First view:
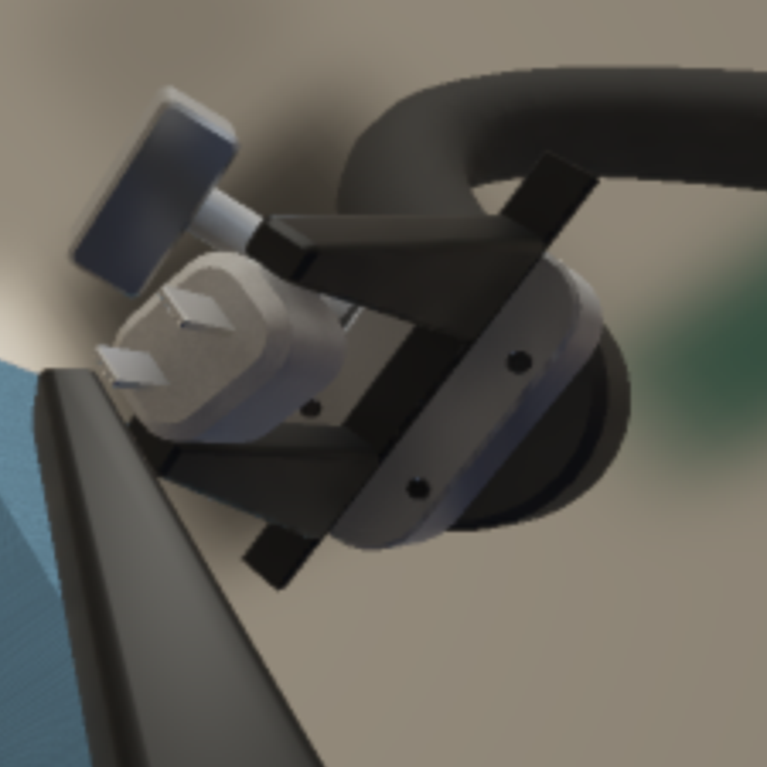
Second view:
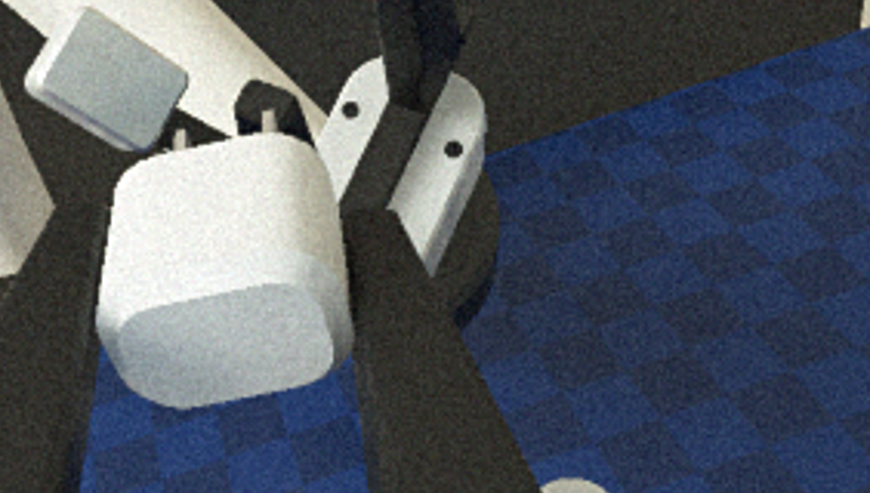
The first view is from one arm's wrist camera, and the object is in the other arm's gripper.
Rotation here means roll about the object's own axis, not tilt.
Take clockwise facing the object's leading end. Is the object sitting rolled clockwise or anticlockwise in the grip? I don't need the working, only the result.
clockwise
